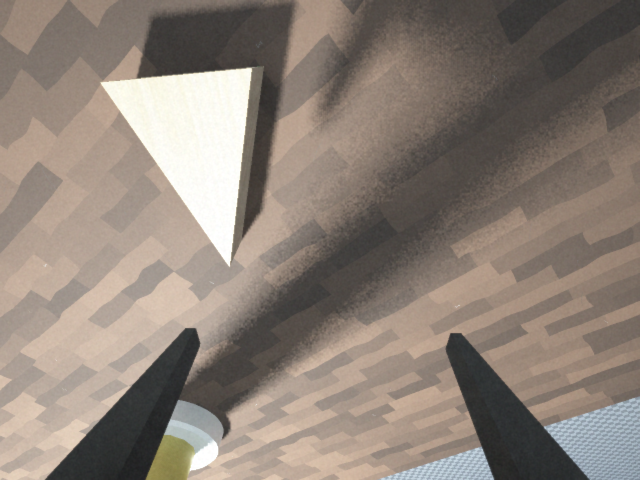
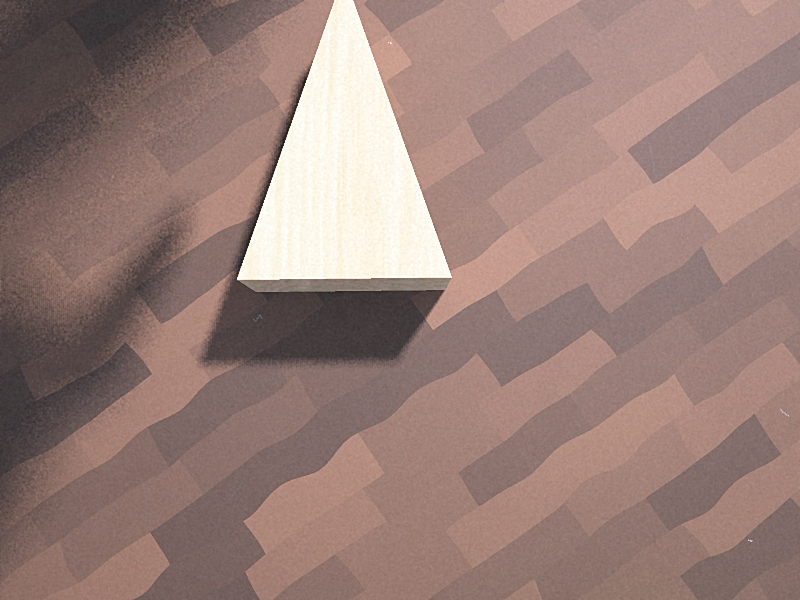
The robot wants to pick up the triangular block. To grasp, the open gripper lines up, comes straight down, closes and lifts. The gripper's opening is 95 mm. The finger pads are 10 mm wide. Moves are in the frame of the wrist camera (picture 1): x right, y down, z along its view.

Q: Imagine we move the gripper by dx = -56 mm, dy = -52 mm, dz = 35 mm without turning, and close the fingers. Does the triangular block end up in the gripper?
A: Yes.

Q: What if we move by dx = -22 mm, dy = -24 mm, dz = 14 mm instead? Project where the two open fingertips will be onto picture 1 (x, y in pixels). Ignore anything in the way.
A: (160, 269) and (382, 272)
